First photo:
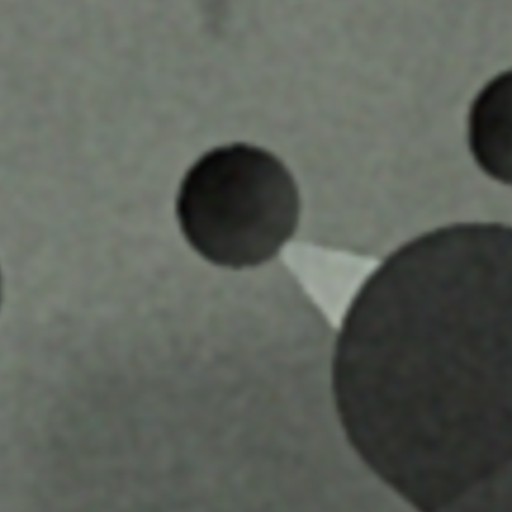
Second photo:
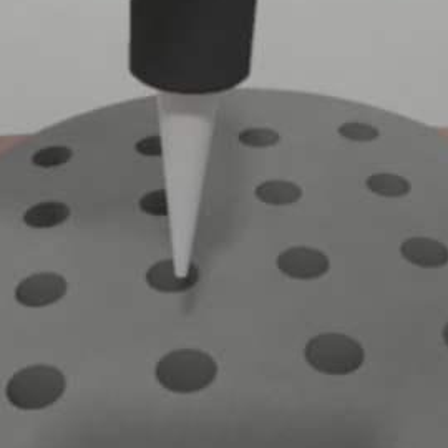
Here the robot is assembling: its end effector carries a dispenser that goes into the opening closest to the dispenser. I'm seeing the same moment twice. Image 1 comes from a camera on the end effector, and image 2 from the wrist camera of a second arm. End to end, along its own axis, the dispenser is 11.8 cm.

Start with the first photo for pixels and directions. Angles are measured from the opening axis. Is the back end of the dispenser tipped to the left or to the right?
right
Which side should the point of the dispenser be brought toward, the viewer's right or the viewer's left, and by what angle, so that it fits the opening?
The viewer's right, 4°
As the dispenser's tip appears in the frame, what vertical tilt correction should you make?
Tip tilted up
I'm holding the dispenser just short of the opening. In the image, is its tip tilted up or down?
Down
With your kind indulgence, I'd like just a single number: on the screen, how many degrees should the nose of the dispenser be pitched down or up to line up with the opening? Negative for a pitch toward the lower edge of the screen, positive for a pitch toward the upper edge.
+2°
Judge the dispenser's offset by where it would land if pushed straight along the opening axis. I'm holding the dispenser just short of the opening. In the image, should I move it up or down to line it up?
down
